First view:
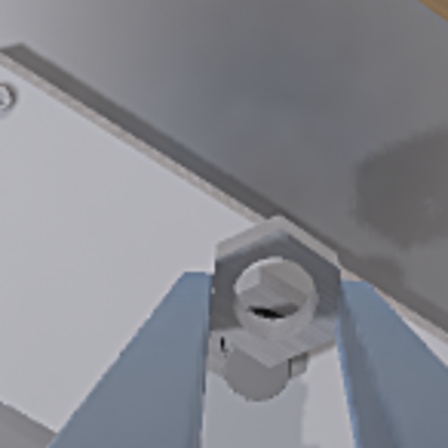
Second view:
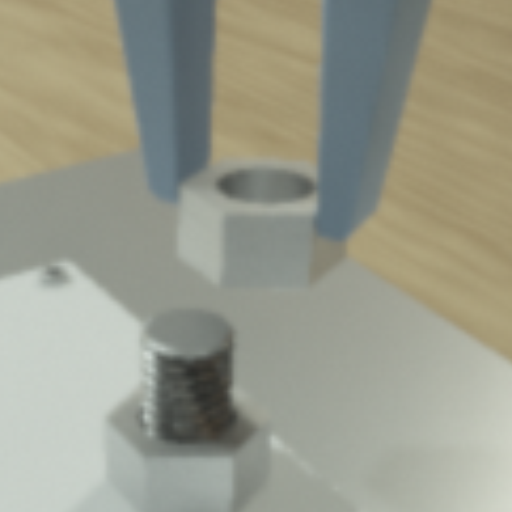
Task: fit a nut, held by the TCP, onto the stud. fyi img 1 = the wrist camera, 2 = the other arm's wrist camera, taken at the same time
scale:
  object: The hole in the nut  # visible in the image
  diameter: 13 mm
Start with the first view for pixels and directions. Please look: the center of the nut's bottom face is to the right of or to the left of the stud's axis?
Right

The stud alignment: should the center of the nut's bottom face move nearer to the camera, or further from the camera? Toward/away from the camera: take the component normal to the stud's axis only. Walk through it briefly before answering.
The first view: leading end at (273, 280), stud at (257, 371)
The second view: leading end at (261, 259), stud at (187, 329)
Let g be the gap along the axis, d the offset away from the first view's camera, and s the offset to the right in the first view
s ≈ 3.4 mm
In the first view it looks -14.4 mm out along the axis: 0.41 g + 0.91 d - 0.02 s = -14.4
In the second view it looks 9.2 mm out along the axis: 0.87 g - 0.45 d - 0.2 s = 9.2
Solving: g = 2.6 mm, d = -16.9 mm
So: Further

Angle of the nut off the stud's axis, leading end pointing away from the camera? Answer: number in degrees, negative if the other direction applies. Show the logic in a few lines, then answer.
Leading end at (273, 280)
10 mm back along its center line: (274, 298)
If it were straight, that would be at (275, 302)
The difference has a component of 3.7 px nearer to the camera
At about 6.15 px/mm, that's 3.7 / 6.15 = 0.6 mm
Its back end leans asin(0.6 / 10) = 3° that way, so its leading end points further from the camera
So: 3
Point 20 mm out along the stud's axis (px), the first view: (258, 426)
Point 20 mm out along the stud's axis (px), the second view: (187, 181)
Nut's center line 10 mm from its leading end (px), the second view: (265, 187)
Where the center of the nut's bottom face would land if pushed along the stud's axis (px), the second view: (261, 276)
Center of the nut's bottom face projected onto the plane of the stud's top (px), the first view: (273, 275)
